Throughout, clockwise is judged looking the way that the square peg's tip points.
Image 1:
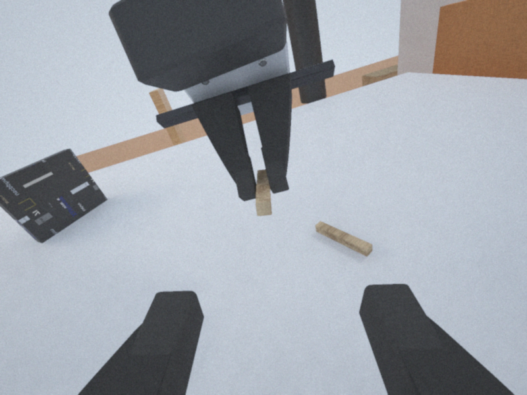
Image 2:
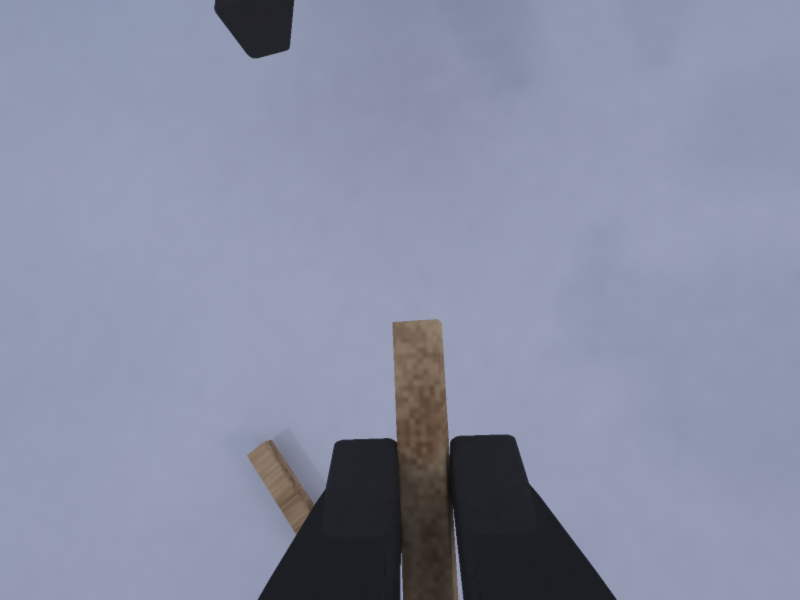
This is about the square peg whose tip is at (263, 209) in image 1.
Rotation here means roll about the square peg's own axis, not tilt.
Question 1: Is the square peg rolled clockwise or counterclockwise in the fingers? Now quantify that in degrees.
Counterclockwise, 9.1 deg
